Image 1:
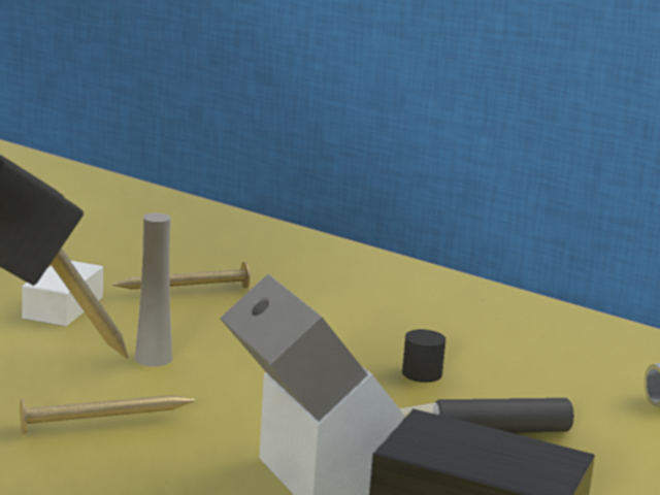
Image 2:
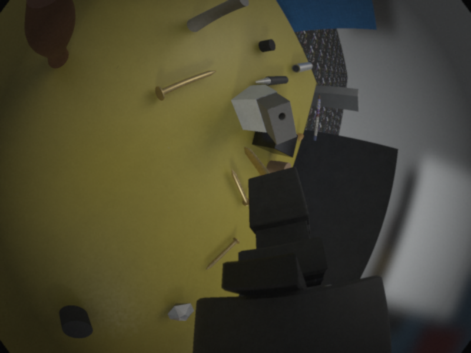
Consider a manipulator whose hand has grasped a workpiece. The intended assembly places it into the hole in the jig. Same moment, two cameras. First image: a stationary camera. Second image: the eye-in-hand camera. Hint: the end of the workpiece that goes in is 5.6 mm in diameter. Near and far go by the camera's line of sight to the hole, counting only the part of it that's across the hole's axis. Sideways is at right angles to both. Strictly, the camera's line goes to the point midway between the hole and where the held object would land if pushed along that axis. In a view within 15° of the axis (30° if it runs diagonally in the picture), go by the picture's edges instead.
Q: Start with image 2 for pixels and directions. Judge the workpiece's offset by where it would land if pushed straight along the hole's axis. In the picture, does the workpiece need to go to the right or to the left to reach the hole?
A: It needs to go to the right.
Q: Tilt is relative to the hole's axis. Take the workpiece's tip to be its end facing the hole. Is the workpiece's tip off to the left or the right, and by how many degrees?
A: The left, 6.5°
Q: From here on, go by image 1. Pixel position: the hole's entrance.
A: (259,306)
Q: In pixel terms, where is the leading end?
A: (127,357)
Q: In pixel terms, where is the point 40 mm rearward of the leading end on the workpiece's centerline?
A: (61,264)
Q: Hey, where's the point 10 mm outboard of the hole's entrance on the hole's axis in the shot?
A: (242,286)
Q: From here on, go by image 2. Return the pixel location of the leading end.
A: (244,146)
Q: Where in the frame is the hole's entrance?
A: (282,116)
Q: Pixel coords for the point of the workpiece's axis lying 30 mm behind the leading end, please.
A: (260,168)
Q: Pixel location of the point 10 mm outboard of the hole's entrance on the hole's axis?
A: (287,120)
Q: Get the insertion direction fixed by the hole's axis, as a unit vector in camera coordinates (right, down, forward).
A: [-0.21, -0.64, 0.74]
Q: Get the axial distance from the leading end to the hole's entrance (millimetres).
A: 20 mm
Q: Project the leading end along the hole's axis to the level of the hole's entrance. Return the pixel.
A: (238,135)
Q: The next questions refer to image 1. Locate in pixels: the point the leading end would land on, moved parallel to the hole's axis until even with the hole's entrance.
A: (164,396)
